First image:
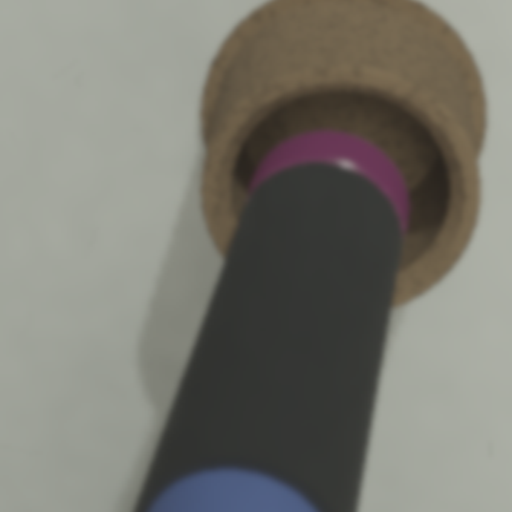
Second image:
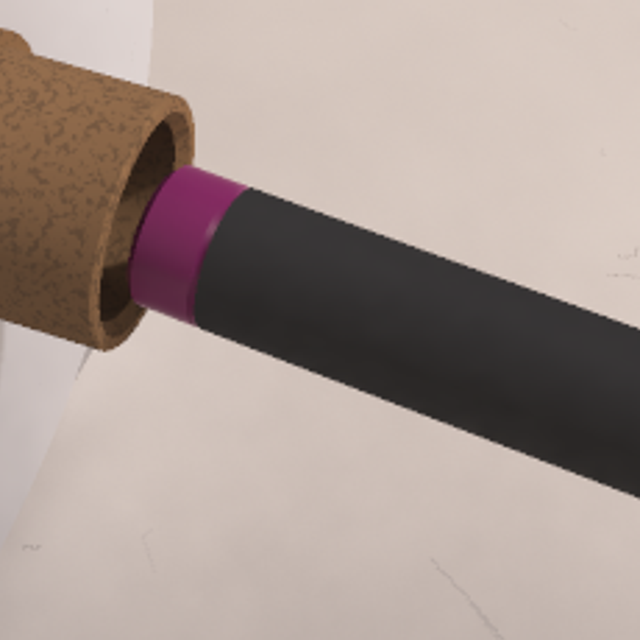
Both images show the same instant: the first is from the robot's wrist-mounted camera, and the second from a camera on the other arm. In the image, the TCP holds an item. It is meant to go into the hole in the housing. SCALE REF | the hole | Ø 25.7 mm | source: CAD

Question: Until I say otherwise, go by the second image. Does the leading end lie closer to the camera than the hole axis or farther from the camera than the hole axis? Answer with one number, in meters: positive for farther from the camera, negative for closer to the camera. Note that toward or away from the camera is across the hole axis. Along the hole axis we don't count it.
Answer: -0.0011
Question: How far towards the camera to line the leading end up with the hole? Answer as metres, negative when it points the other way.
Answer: -0.0011
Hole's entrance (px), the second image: (147, 225)
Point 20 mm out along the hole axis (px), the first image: (337, 278)
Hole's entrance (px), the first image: (340, 197)
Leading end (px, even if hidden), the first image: (330, 200)
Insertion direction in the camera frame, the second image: [-0.95, -0.28, 0.15]
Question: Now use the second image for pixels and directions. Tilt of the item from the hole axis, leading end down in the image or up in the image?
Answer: Up
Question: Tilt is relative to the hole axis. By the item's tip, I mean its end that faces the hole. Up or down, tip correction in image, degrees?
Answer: Down 3.7°
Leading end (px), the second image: (158, 232)
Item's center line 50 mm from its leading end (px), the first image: (267, 435)
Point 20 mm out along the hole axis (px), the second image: (300, 270)
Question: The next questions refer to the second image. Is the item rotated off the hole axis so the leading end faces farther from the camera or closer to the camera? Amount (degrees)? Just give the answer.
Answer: Farther, 3.7°
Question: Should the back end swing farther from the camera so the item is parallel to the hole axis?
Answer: Yes
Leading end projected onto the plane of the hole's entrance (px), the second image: (143, 228)
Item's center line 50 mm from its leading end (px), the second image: (543, 376)
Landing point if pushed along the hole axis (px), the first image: (330, 192)
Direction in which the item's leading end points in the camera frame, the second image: [-0.92, -0.33, 0.21]
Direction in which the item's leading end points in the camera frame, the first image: [0.16, -0.40, 0.90]
